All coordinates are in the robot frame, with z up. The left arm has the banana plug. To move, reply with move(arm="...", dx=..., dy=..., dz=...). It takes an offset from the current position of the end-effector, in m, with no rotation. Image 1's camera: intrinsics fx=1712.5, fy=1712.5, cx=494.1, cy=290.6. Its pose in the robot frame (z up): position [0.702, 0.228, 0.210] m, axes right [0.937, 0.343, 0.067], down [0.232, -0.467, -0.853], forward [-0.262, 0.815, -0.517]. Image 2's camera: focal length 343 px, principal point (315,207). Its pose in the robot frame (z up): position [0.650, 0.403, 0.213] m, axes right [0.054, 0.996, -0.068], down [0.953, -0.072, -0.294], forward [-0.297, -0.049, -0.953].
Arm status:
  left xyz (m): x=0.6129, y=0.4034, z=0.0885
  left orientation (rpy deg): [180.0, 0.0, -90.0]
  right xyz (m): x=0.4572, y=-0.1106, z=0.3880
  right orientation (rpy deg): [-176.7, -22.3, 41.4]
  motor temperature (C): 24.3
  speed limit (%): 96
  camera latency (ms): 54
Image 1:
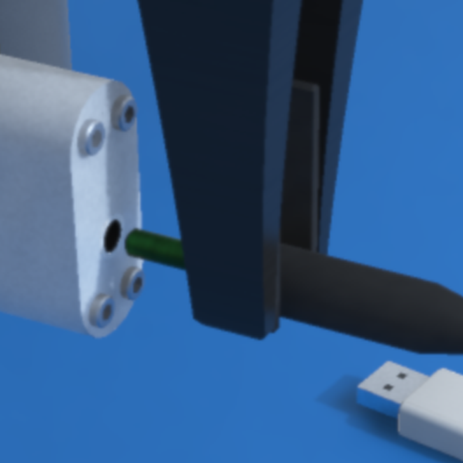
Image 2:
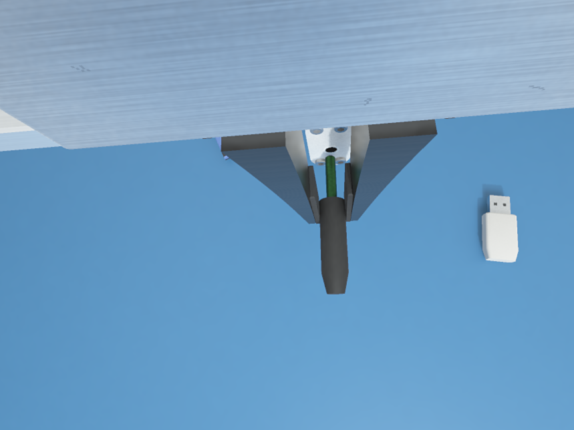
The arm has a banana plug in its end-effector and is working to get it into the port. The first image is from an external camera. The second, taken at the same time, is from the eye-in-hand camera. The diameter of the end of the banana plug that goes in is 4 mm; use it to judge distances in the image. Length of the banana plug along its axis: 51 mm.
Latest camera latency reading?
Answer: 54 ms

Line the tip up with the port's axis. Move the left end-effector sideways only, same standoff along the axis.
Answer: move(arm="left", dx=0.0000, dy=0.0006, dz=-0.0003)

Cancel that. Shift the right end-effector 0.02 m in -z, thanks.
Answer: move(arm="right", dx=0.0000, dy=0.0000, dz=-0.0200)
